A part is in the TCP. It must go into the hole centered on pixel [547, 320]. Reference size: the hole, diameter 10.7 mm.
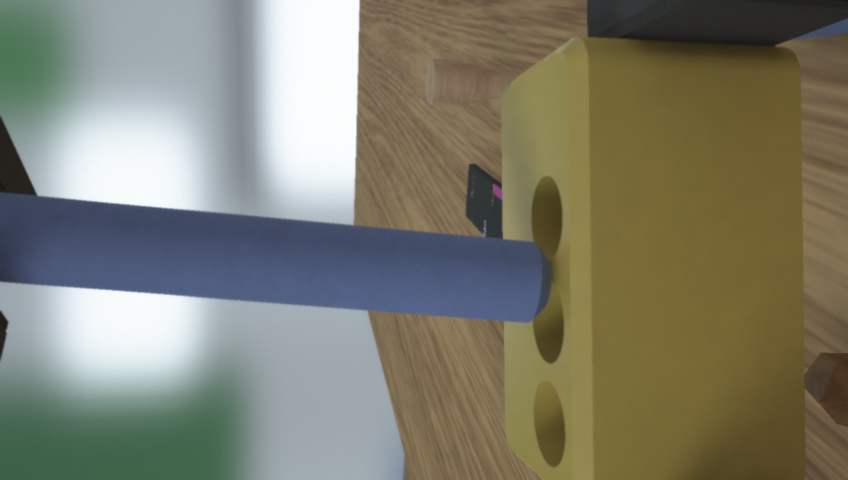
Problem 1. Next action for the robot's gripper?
Tilt the part's rear end 6 degrees toward the bottom of the picture and 4 degrees toward the viewer, pivoting on its tip. Move the part 4.7 mm toward the bottom of the picture and 0.6 mm away from the viewer. Then guide it straight in.
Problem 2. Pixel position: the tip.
[543, 283]
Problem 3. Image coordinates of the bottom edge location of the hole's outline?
[549, 363]
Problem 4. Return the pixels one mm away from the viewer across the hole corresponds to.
2.9
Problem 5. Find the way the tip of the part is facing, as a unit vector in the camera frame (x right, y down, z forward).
[0.99, 0.09, 0.13]
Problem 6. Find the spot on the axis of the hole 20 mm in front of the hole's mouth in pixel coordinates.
[390, 326]
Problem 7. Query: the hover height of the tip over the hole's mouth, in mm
0.6 mm
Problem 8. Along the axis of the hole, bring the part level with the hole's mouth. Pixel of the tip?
[547, 283]
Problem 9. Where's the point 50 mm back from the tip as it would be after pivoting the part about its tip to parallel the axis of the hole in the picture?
[118, 294]
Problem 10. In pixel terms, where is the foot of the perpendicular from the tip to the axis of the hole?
[543, 320]
